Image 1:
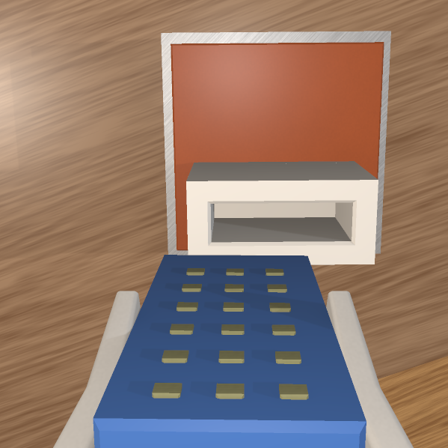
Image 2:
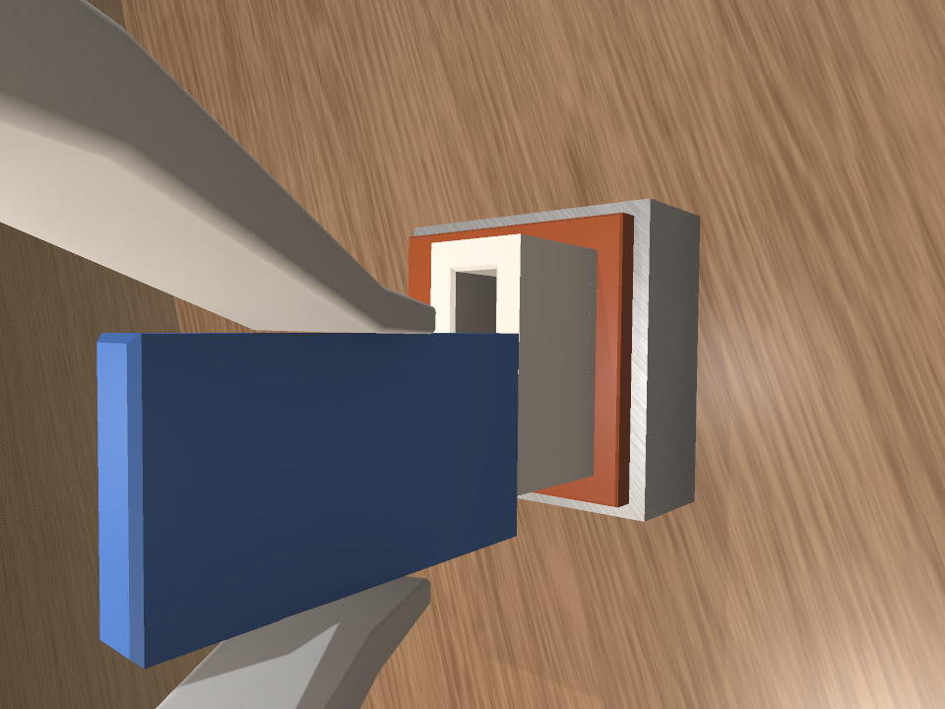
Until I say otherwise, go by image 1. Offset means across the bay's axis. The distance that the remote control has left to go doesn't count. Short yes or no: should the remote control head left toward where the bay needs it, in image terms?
No
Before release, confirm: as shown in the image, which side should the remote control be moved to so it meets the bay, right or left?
Right
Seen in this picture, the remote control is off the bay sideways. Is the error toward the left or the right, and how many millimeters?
Toward the left, 17 mm
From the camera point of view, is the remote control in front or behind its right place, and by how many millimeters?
Behind, 12 mm
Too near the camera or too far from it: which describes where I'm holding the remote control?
Too far from it.
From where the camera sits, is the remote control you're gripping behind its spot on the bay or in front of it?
Behind
